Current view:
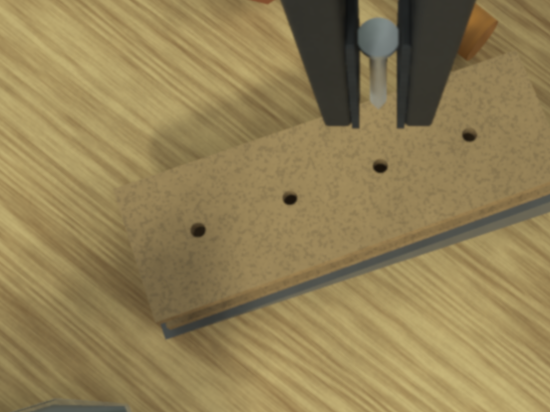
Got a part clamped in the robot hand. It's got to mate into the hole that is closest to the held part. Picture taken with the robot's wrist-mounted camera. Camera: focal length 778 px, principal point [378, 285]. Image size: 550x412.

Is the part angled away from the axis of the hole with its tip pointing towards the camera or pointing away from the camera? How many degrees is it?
0 deg
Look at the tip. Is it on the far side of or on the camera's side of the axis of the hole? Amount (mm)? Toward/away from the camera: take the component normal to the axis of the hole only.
3.0 mm to the far side
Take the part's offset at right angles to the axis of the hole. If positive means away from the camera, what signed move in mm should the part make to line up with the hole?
-3.0 mm
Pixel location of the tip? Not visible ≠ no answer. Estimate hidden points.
[378, 108]
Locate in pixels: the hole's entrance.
[380, 166]
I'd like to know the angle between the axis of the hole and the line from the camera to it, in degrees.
19
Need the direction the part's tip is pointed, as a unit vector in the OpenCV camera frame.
[0.00, 0.18, 0.98]
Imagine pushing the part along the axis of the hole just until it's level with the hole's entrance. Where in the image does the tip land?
[378, 153]
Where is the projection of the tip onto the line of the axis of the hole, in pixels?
[380, 123]
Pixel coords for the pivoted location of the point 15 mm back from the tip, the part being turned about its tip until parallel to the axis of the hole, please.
[378, 73]
